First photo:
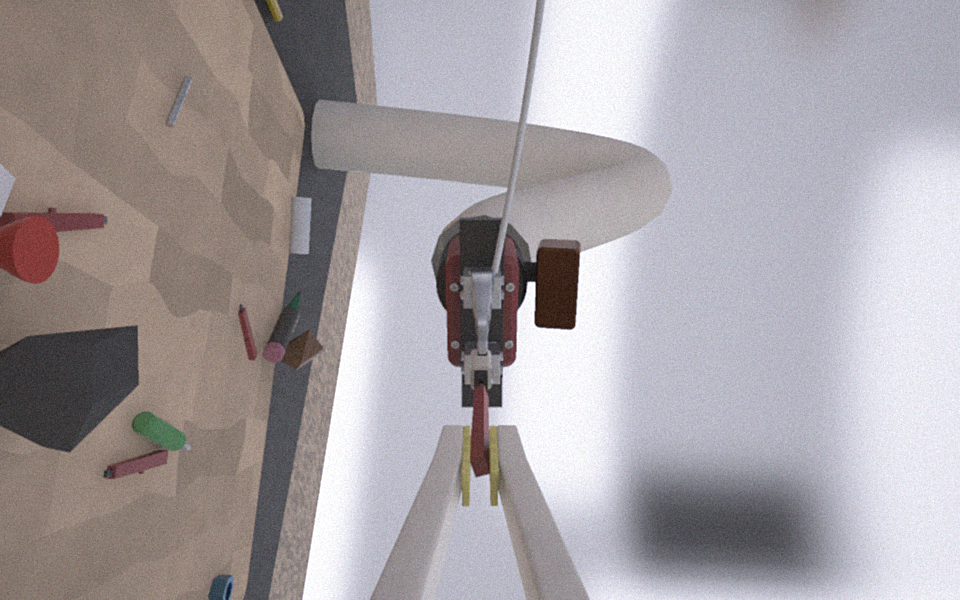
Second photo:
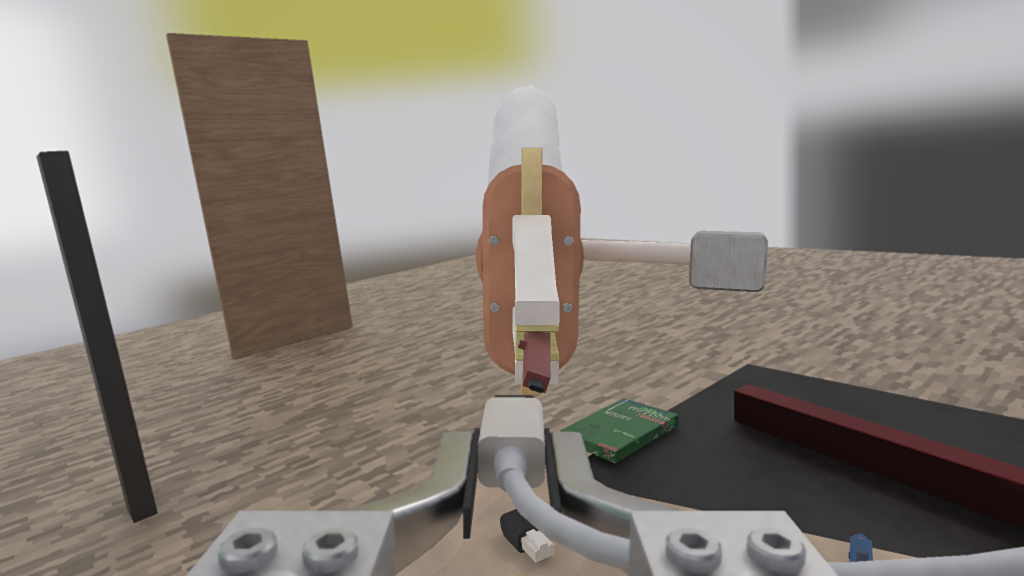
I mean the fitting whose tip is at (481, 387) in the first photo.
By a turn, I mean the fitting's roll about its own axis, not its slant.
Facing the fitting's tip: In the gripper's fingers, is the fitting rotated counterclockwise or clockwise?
clockwise
